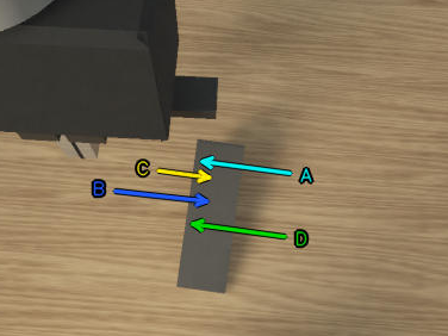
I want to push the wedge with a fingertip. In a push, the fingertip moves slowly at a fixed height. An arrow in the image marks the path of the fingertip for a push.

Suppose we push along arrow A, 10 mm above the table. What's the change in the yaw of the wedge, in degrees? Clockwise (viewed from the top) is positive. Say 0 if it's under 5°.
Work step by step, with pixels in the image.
The push goes from (290, 173) to (202, 161).
In the image, it goes mostly left.
The center of mass is at (213, 200).
The push's line passes above the center of mass.
Pushing left, above the center of mass, turns it counterclockwise.
Answer: -39
